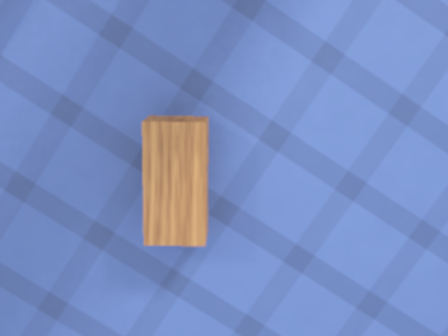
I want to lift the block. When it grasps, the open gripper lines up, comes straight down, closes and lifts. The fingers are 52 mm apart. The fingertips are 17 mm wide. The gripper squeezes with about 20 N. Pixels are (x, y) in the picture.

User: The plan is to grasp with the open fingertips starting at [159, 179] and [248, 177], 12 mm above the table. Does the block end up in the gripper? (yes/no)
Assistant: no
